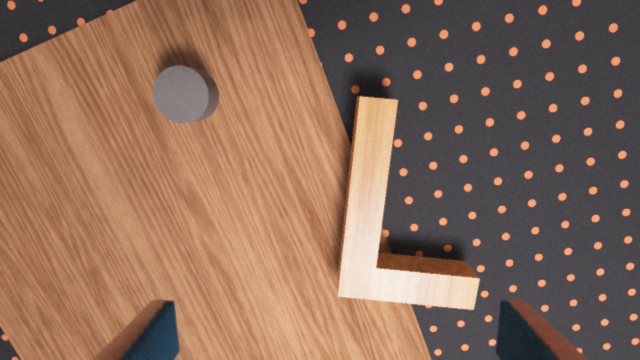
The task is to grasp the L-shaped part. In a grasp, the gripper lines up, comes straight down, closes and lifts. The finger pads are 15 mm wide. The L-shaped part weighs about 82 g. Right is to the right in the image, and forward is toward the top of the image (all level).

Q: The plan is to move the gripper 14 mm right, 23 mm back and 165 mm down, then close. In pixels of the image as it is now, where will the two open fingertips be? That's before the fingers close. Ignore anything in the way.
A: (293, 218) and (414, 217)

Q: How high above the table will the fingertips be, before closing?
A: 14 mm

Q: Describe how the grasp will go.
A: It's held firmly, and lifts cleanly.

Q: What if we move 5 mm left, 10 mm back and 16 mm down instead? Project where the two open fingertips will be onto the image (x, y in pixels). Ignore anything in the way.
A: (185, 322) and (456, 322)

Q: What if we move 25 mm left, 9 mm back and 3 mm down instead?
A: (96, 346) and (396, 347)
